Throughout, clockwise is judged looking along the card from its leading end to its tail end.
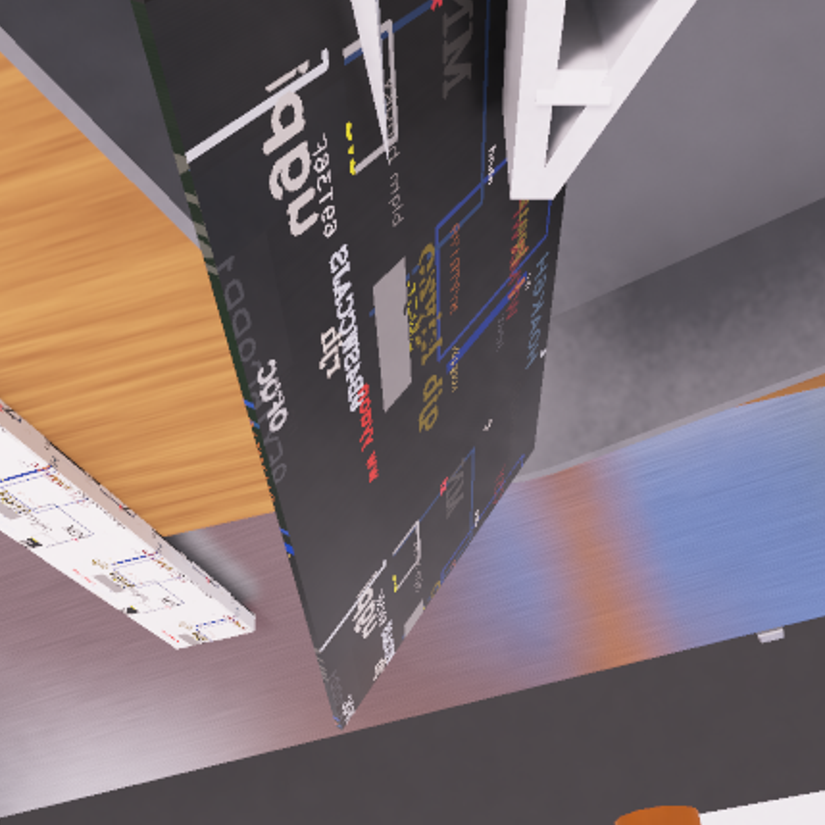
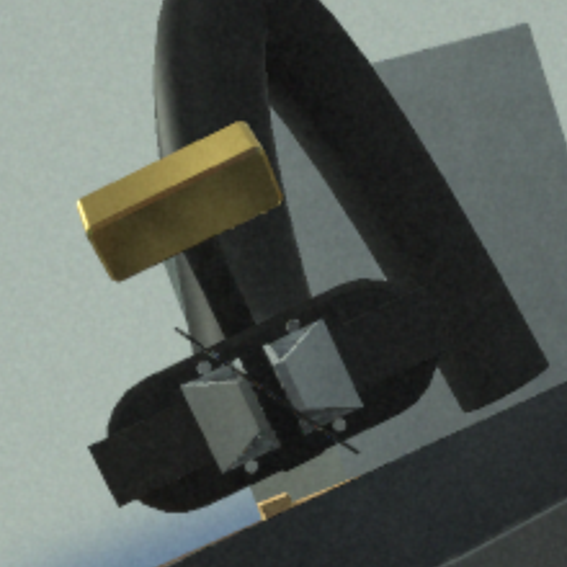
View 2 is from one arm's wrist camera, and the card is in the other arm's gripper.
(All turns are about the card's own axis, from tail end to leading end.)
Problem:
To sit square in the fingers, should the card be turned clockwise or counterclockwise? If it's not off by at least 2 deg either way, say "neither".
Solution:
Clockwise
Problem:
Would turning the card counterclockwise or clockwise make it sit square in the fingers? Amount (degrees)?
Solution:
Clockwise, 30 deg
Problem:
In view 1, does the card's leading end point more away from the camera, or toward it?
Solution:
Away
